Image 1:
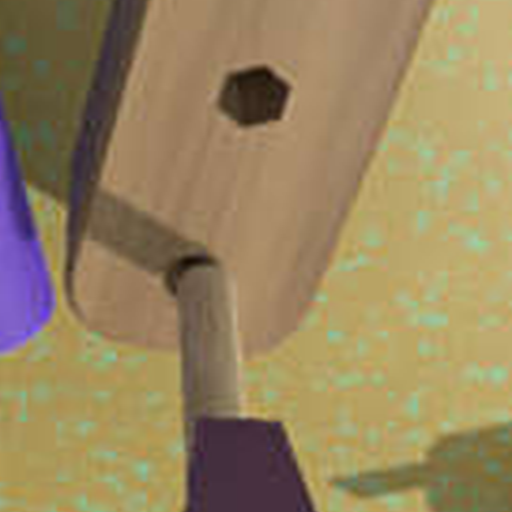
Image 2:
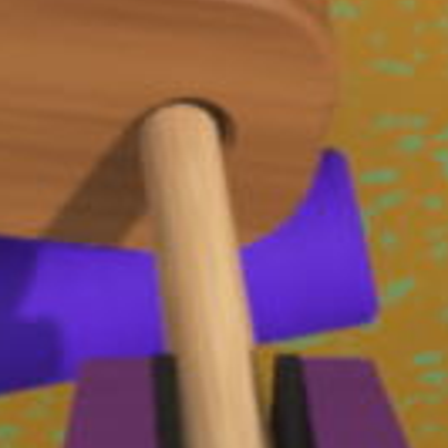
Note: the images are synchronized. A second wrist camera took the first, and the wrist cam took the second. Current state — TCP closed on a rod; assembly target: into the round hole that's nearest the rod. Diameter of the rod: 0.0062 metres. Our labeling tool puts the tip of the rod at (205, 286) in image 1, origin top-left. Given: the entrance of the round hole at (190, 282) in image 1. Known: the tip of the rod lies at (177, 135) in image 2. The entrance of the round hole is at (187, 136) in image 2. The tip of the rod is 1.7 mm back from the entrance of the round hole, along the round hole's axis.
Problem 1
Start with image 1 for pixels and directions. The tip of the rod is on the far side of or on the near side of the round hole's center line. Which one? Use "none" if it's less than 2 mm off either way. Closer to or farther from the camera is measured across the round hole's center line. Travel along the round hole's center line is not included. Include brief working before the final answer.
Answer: Image 1: tip at (205, 286), round hole at (190, 282)
Image 2: tip at (177, 135), round hole at (187, 136)
Let g be the gap along the axis, d the offset away from image 1's camera, and s the offset to the right in image 1
s ≈ 1.6 mm
In image 1 it looks 0.6 mm out along the axis: 0.63 g + 0.78 d - 0.01 s = 0.6
In image 2 it looks -0.7 mm across the axis (right is positive): 1.0 d - 0.06 s = -0.7
Solving: g = 1.7 mm, d = -0.6 mm
=> none

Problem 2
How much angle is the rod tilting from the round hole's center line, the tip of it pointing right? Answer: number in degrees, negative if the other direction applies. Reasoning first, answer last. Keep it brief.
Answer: Tip at (205, 286)
10 mm back along its center line: (209, 351)
If it were straight, that would be at (210, 348)
The difference has a component of 0.9 px left
At about 9.75 px/mm, that's 0.9 / 9.75 = 0.1 mm
Its tail end leans asin(0.1 / 10) = 1° that way, so its tip points right
=> 1

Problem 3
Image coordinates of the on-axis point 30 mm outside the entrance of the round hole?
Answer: (203, 484)

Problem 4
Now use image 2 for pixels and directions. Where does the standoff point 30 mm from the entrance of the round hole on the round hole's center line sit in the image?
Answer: (213, 420)

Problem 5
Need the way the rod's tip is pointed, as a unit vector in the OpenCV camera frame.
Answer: [-0.05, -0.56, 0.82]

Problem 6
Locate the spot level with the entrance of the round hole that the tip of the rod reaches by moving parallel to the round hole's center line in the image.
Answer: (176, 122)

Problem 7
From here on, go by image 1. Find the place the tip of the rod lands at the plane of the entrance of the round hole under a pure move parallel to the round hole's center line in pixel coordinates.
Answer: (204, 276)
